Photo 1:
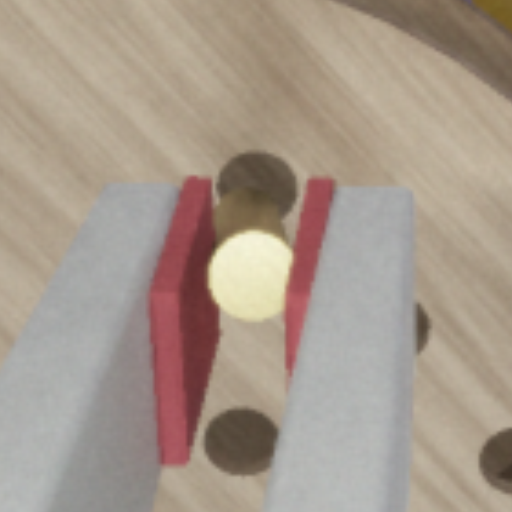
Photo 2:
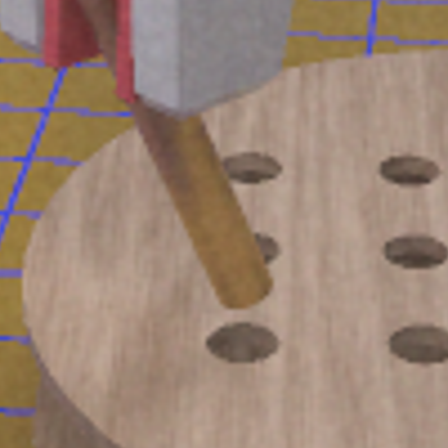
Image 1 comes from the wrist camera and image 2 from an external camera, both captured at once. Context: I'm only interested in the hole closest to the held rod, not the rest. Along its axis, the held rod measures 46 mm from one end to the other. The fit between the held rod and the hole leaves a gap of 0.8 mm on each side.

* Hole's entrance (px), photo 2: (242, 342)
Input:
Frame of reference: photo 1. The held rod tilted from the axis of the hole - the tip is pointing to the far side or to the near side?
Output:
Far side
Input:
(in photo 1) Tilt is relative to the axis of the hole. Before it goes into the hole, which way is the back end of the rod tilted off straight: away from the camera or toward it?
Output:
The back end is tilted 21° toward the camera.
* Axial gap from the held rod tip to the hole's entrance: 7.2 mm
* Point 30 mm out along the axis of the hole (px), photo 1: (223, 333)
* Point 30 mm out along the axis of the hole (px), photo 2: (239, 99)
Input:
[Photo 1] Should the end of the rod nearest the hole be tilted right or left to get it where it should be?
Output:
right
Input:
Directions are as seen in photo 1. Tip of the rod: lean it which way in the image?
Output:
Right
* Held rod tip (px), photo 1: (246, 220)
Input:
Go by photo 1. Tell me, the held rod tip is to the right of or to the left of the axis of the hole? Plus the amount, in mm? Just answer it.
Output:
Left, 0.3 mm
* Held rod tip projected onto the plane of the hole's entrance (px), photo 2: (246, 343)
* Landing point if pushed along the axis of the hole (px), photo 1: (253, 190)
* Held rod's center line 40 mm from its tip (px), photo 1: (252, 267)
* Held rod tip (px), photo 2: (245, 288)
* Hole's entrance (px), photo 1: (257, 189)
